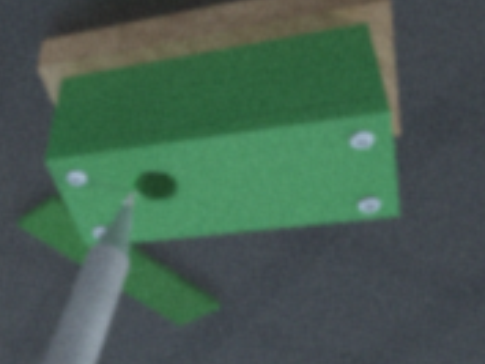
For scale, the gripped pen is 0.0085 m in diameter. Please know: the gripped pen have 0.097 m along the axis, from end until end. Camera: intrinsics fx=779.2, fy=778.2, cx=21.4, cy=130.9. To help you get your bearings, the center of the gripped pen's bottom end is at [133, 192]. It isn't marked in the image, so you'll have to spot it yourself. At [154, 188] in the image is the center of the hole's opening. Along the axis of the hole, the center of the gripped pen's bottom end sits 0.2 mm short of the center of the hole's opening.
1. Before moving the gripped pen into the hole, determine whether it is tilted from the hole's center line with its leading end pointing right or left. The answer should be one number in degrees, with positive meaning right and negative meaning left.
12
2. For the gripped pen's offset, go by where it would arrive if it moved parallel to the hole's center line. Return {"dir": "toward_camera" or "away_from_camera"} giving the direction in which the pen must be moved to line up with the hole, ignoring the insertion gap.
{"dir": "toward_camera"}
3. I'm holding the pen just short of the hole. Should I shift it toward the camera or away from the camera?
I should shift it toward the camera.
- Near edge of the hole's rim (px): [155, 173]
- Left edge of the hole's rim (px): [133, 186]
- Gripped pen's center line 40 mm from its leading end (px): [74, 348]
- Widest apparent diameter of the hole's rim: 44 px
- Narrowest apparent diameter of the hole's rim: 29 px
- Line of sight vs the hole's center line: 48 deg
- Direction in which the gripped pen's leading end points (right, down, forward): [0.36, -0.66, 0.66]
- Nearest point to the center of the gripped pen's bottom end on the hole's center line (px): [154, 188]
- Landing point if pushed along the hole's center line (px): [133, 191]
